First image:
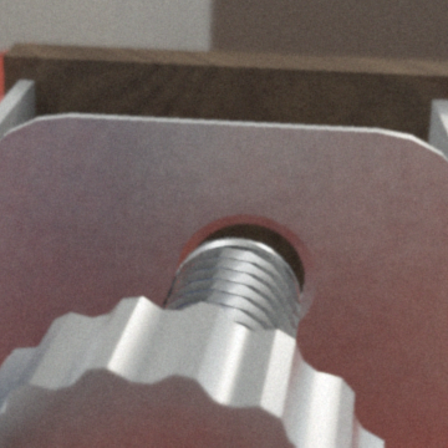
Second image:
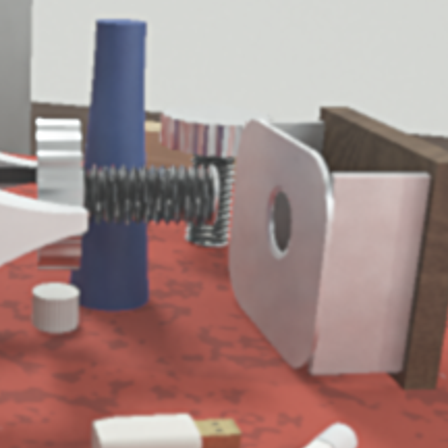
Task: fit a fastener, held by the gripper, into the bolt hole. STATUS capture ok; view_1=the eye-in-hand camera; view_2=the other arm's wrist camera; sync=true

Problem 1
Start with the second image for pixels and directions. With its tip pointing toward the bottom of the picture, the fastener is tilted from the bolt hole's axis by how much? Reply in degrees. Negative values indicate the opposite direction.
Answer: 0

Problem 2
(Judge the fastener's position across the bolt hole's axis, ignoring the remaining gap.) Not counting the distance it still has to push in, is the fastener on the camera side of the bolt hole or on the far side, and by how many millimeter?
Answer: On the camera side, 1.7 mm.

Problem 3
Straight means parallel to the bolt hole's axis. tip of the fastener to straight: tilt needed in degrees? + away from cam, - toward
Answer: +6°

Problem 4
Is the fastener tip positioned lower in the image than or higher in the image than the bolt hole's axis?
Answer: Higher

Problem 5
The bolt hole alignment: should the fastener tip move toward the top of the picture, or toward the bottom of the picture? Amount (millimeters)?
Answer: Down, 8.9 mm

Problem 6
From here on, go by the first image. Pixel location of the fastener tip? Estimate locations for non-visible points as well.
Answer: (237, 294)

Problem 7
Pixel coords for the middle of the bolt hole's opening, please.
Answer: (246, 279)

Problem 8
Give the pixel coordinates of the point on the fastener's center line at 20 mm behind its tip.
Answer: (214, 368)

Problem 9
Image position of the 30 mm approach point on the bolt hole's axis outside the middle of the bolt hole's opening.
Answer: (238, 374)

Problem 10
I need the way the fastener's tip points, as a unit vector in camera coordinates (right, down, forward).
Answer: [0.20, -0.29, 0.94]

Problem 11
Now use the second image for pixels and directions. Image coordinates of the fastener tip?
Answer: (214, 195)

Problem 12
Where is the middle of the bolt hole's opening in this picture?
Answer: (278, 222)

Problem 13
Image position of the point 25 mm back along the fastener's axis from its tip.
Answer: (137, 195)

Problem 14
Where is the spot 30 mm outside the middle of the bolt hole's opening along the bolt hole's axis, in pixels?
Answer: (190, 223)

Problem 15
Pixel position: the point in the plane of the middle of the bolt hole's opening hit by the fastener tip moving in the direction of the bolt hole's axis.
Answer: (280, 195)

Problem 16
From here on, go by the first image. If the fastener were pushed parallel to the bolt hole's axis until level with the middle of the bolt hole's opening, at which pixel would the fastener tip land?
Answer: (243, 231)

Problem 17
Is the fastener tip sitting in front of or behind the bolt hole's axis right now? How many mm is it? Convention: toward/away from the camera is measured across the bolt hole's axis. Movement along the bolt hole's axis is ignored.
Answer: In front, 9.0 mm
